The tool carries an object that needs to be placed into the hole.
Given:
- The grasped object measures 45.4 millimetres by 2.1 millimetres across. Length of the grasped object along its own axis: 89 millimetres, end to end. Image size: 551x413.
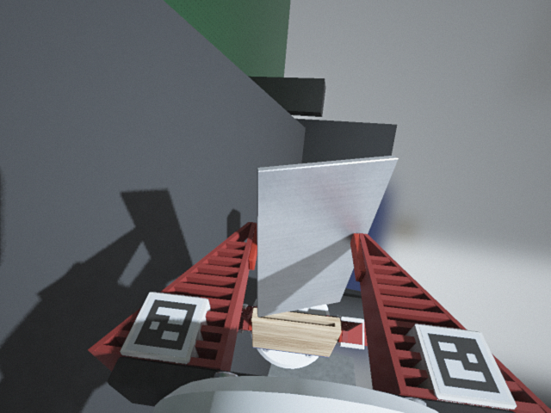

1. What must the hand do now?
Turn the object 18 degrees clockwise, as seen from its rear end. Shift the object 2.9 mm farther from the camera. Then slide it straight in.
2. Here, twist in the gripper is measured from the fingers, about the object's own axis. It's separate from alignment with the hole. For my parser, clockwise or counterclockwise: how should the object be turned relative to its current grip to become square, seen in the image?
clockwise
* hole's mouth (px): (296,320)
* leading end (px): (299,307)
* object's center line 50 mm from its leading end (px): (312,246)
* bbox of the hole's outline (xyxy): [257, 313, 335, 327]
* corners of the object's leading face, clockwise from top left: (257,313), (338,298), (339,302), (257,317)
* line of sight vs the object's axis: 29 degrees
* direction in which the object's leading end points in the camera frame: [-0.03, 0.74, 0.67]
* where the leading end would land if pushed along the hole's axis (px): (295,324)
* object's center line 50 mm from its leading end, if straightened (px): (312,246)
